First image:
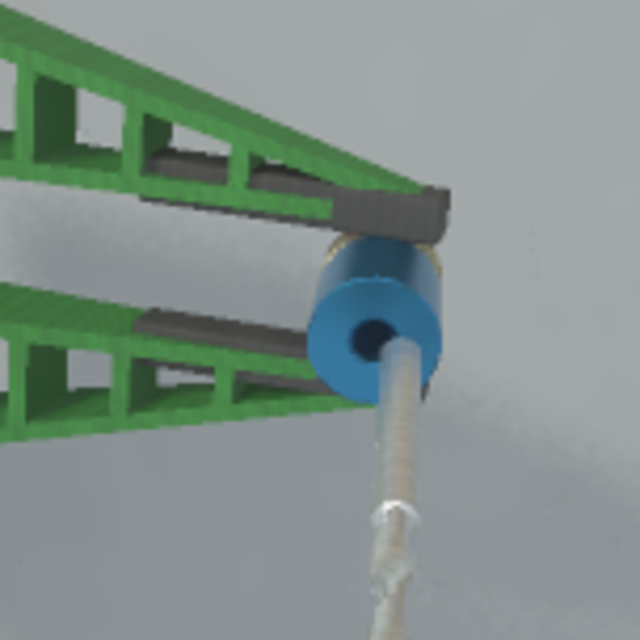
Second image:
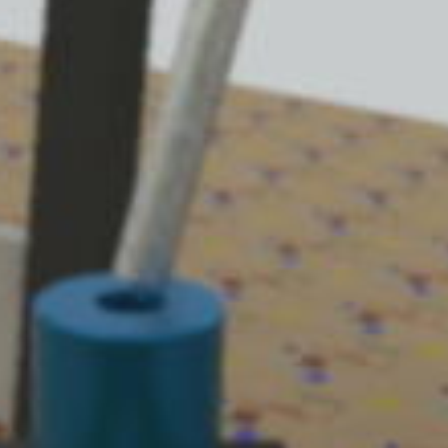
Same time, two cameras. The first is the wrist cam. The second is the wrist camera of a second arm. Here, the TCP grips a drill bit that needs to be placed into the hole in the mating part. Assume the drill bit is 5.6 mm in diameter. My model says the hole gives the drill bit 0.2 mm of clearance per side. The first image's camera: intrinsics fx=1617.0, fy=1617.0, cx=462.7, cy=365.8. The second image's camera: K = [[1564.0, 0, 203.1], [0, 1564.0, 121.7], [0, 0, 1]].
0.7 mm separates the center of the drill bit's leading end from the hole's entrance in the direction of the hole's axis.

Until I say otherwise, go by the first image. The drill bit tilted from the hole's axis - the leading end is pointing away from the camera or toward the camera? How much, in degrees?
toward, 13.8°
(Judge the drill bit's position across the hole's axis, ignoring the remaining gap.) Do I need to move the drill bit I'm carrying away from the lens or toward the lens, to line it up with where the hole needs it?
I need to move it toward the lens.
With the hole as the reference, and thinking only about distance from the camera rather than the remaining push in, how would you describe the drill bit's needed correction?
Closer to the camera
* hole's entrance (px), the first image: [374, 342]
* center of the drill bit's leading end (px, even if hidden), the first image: [401, 352]
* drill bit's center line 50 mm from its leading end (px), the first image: [392, 609]
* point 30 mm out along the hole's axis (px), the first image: [364, 428]
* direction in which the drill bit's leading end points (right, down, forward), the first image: [-0.01, -0.56, 0.83]
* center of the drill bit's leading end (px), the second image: [140, 282]
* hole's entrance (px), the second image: [130, 301]
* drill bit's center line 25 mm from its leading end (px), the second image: [209, 34]
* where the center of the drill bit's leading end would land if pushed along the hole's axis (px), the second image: [139, 289]
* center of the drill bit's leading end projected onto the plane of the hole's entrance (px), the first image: [401, 351]
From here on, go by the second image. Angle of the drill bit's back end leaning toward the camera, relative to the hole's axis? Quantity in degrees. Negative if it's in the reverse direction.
-1.4
